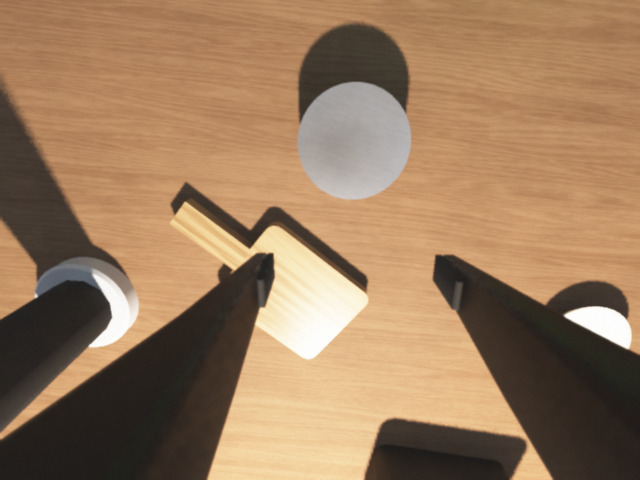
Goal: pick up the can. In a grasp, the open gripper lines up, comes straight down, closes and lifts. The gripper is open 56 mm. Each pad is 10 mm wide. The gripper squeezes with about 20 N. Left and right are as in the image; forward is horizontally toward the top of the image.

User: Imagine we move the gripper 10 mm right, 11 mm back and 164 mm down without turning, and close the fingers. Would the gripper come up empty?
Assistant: Yes
